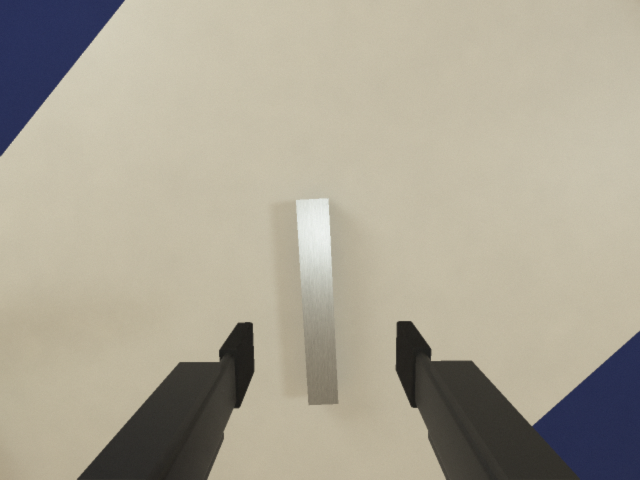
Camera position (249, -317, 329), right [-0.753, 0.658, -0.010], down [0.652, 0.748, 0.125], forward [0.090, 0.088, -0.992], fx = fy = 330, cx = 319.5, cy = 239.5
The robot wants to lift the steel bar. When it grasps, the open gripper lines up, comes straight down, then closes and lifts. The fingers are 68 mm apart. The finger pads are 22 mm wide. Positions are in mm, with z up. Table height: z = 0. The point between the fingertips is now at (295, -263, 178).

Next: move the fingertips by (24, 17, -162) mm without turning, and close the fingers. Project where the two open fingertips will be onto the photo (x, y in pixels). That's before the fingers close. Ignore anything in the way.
(282, 300) and (352, 299)

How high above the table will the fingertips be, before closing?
16 mm

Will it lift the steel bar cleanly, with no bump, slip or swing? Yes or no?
Yes
